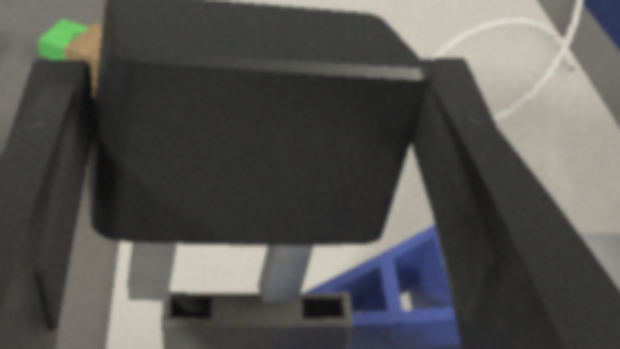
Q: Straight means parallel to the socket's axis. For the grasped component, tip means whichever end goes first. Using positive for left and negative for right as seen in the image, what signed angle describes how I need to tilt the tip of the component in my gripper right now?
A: -8°

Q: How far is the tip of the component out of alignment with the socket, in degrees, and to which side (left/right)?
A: 8 degrees, left

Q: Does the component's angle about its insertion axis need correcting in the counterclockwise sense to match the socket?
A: No.

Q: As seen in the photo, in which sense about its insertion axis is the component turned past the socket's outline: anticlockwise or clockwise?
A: anticlockwise

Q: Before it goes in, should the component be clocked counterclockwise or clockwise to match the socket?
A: clockwise

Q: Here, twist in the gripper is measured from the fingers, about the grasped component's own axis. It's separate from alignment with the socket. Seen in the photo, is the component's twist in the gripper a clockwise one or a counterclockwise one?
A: It's a counterclockwise twist.

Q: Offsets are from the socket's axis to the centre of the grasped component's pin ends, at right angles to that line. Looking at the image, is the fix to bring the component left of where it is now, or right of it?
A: The fix is to bring it right.

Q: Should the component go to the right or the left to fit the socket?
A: It should go to the right.

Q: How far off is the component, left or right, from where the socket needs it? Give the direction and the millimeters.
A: 7.3 mm left

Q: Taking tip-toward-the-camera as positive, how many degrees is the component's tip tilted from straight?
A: 11 degrees
